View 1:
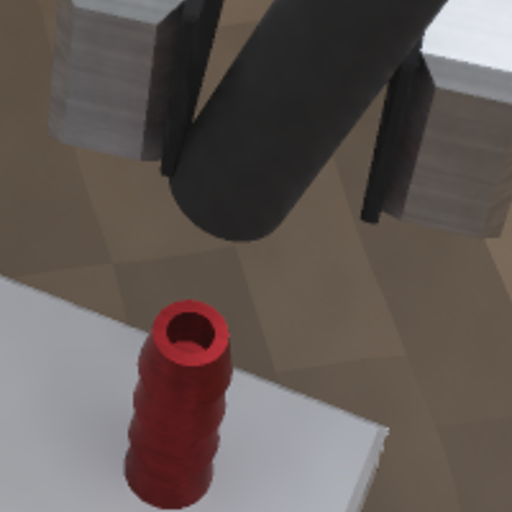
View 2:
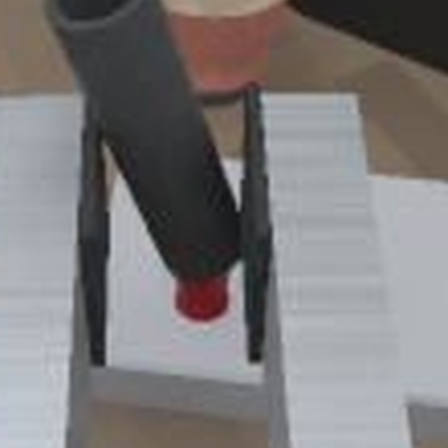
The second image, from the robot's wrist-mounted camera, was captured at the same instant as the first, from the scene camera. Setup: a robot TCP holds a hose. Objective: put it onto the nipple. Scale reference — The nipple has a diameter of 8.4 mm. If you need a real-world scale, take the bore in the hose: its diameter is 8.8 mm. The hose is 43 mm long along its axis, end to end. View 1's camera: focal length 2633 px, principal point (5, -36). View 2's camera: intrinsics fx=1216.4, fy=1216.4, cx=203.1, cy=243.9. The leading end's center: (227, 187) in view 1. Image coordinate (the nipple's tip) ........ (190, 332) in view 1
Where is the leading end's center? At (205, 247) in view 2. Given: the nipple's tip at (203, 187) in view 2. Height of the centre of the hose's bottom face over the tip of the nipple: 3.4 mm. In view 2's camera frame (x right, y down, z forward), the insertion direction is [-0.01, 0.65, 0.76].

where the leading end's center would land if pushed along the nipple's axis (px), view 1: (223, 208)
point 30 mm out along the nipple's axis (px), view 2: (205, 11)
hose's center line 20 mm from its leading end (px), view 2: (160, 141)

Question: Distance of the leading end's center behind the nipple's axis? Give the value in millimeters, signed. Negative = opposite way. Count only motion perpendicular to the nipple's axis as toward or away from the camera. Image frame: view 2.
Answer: -13.4

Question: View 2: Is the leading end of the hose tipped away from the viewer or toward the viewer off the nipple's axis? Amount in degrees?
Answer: away, 2°

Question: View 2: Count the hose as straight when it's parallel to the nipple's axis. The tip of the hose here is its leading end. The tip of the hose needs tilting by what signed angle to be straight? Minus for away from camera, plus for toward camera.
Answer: +2°

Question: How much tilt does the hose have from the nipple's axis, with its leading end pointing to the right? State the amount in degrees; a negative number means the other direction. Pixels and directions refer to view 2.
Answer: 15

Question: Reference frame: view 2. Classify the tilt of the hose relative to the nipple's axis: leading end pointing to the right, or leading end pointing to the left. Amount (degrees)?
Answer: right, 15°
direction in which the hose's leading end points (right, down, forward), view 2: [0.25, 0.60, 0.76]
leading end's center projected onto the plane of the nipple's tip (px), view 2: (204, 263)
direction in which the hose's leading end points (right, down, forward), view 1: [-0.29, 0.57, 0.77]
